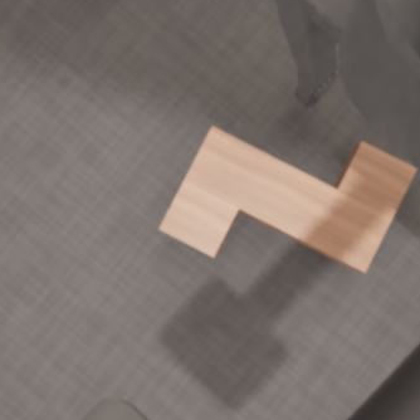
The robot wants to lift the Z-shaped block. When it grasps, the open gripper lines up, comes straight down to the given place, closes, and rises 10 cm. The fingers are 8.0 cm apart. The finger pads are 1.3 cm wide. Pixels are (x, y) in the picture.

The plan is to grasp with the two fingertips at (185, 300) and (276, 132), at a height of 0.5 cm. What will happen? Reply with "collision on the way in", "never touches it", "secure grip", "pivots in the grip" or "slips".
secure grip
